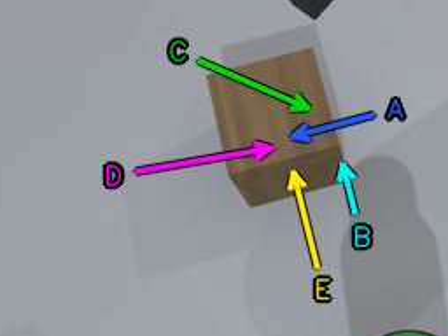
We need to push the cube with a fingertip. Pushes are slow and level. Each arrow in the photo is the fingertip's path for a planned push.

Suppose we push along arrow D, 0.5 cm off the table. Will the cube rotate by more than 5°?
No

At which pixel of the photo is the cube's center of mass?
(280, 130)

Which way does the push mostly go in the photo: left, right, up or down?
right
